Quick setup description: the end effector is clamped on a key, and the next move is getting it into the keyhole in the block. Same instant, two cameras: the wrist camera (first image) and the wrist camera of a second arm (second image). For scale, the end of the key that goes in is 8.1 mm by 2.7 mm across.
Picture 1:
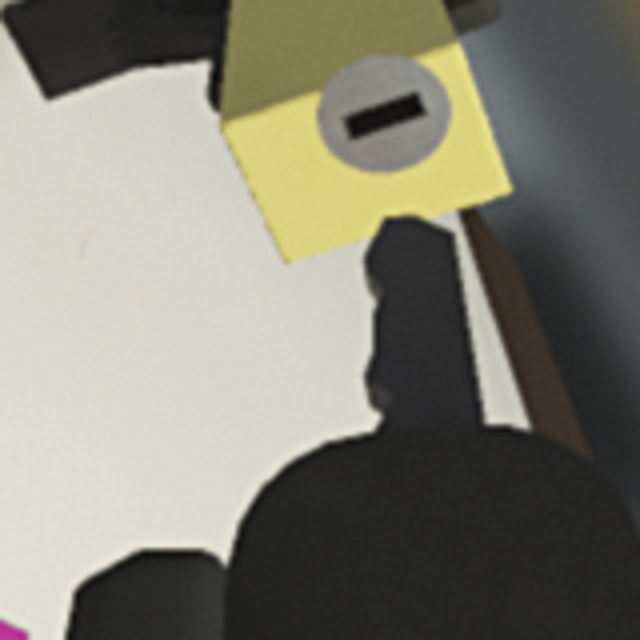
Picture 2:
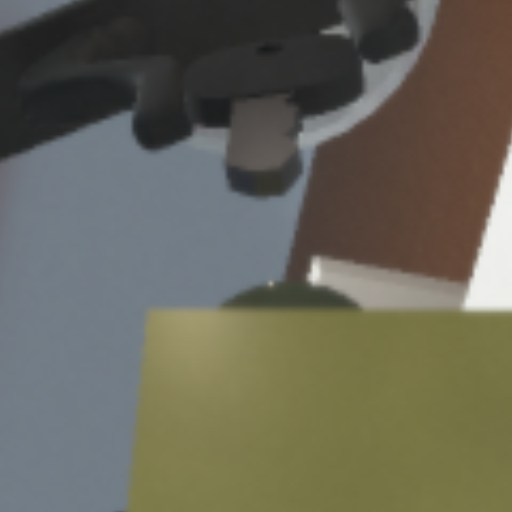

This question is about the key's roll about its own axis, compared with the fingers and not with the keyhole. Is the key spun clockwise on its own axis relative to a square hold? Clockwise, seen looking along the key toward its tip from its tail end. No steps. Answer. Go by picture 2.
No
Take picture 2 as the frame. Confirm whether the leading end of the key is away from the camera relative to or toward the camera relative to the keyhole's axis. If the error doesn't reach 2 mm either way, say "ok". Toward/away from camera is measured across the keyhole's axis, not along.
Toward
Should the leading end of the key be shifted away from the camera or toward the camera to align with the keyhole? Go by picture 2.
Away
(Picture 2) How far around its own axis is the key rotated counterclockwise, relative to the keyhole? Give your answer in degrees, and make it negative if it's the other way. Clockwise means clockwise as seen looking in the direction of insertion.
-10
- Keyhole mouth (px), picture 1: (383, 116)
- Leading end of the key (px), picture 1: (401, 229)
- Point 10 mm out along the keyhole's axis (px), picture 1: (394, 167)
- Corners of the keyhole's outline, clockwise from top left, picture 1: (340, 117), (417, 90), (427, 114), (350, 141)
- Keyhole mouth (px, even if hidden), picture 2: (288, 369)
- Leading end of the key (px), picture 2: (268, 183)
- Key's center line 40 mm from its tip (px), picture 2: (273, 59)
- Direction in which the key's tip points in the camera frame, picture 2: [-0.07, 0.36, -0.93]
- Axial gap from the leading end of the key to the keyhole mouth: 24 mm
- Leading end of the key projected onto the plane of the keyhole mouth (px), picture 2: (288, 325)
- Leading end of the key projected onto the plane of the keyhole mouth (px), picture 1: (373, 87)
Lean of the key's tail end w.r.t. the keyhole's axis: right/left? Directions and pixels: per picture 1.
Left
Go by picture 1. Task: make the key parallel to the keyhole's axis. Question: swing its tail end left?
No
